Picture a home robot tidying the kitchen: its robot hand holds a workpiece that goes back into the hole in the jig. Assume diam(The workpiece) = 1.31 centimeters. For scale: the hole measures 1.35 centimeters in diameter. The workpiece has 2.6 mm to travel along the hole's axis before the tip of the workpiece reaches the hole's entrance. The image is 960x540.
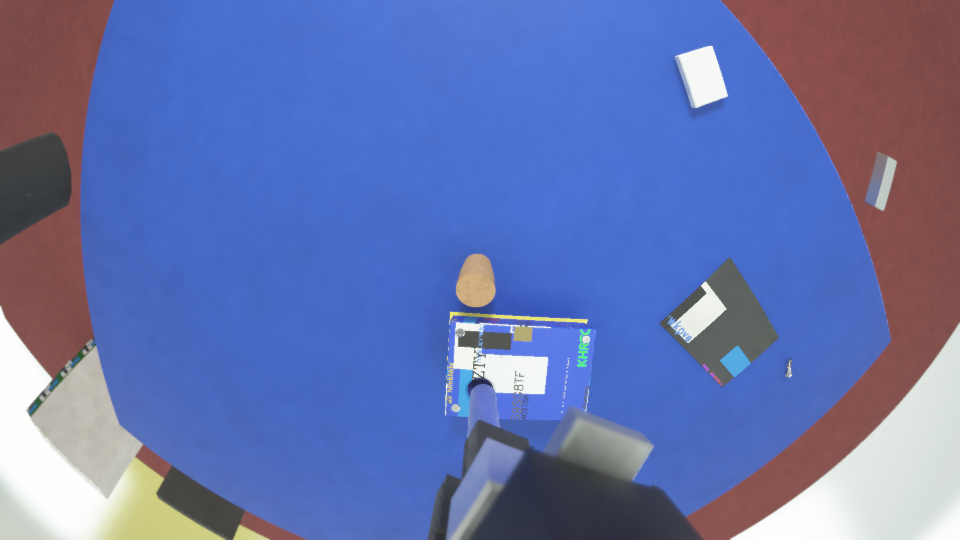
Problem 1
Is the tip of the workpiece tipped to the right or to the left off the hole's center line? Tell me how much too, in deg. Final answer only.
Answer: 0°
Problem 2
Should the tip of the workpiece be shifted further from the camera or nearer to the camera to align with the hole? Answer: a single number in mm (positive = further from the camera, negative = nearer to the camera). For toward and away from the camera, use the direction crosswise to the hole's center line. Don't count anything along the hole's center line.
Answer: -2
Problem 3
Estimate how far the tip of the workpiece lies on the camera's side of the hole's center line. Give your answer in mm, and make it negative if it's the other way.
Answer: -2
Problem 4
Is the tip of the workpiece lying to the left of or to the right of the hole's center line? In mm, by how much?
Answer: 1 mm right
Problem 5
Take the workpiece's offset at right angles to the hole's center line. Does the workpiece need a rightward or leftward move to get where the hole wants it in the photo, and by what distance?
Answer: Leftward, 1 mm
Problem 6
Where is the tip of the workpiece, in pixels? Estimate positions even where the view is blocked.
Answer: [483, 394]
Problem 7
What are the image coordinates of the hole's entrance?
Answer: [480, 390]
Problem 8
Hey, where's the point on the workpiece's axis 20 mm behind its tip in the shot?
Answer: [483, 409]
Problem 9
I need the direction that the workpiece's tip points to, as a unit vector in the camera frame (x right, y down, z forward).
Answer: [0.00, -0.01, 1.00]
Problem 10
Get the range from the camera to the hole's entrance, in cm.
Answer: 19.3 cm
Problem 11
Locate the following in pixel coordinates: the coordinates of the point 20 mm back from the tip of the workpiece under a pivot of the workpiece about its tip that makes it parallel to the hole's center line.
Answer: [483, 409]
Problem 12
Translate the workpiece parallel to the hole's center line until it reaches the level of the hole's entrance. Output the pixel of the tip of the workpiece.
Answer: [483, 393]
